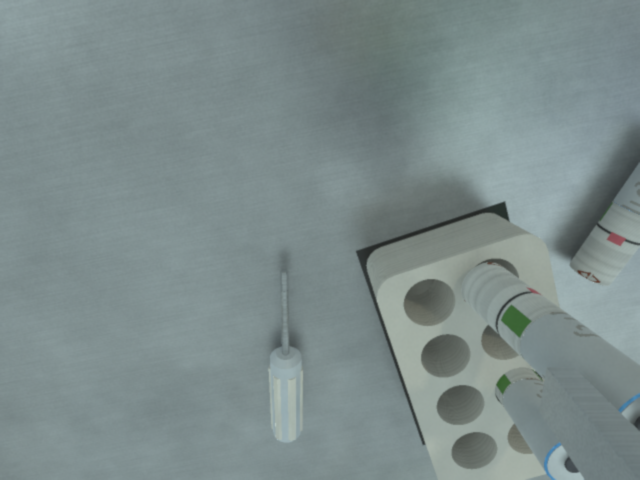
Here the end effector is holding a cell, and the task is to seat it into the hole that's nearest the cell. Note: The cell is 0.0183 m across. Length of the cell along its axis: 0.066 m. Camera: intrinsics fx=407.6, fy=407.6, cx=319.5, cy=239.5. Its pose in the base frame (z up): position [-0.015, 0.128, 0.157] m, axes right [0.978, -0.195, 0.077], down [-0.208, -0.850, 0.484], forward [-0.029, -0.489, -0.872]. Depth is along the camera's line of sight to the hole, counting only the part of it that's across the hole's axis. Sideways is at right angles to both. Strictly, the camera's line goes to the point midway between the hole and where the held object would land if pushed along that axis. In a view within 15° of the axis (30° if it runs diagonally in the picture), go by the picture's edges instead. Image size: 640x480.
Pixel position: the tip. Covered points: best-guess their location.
[483, 284]
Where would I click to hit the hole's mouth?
[492, 283]
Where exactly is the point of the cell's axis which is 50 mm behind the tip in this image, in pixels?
[592, 375]
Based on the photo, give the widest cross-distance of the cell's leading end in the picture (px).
51 px
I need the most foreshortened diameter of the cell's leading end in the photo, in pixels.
39 px
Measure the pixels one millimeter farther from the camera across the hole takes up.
2.4
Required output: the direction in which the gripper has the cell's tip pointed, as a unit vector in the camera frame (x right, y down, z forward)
[-0.19, -0.36, 0.91]
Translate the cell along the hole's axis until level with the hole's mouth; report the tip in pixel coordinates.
[481, 282]
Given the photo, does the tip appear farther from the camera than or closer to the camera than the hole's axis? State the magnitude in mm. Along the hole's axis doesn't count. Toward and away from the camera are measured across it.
closer, 3.1 mm
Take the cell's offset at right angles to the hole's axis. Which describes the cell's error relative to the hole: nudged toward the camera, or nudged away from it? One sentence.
It's nudged toward the camera.
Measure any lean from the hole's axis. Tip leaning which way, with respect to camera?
Toward the camera.
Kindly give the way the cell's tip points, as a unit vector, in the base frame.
[-0.13, -0.10, -0.99]
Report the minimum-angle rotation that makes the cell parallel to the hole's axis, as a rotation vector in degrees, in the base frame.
[-7, -9, 2]
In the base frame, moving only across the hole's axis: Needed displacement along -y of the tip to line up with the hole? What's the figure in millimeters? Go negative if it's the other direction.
+1.0
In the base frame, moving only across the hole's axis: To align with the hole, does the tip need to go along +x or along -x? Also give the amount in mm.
+x, 3.9 mm
